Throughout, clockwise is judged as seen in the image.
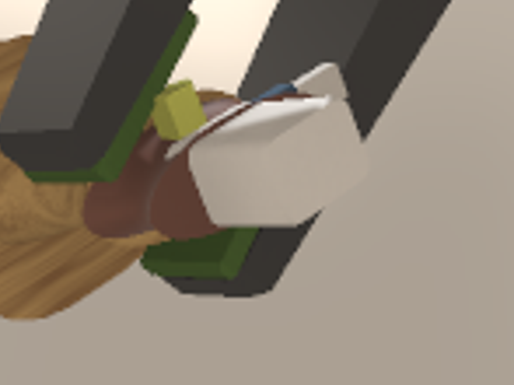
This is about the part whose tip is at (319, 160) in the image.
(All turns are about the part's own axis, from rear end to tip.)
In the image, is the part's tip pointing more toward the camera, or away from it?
toward
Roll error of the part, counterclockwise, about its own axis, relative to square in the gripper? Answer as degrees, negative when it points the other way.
-31
